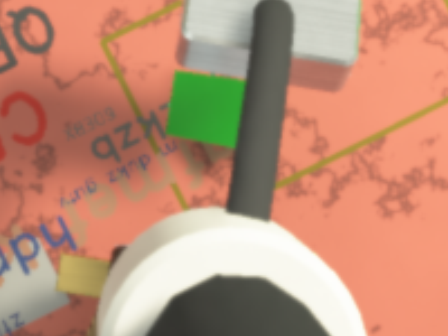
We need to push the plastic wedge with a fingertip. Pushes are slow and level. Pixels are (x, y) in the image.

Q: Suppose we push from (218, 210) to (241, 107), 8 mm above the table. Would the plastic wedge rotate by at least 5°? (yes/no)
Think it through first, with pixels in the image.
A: In the image, it goes mostly up.
The center of mass is at (224, 110).
The push's line passes right of the center of mass.
Pushing up, right of the center of mass, turns it counterclockwise.
Answer: yes
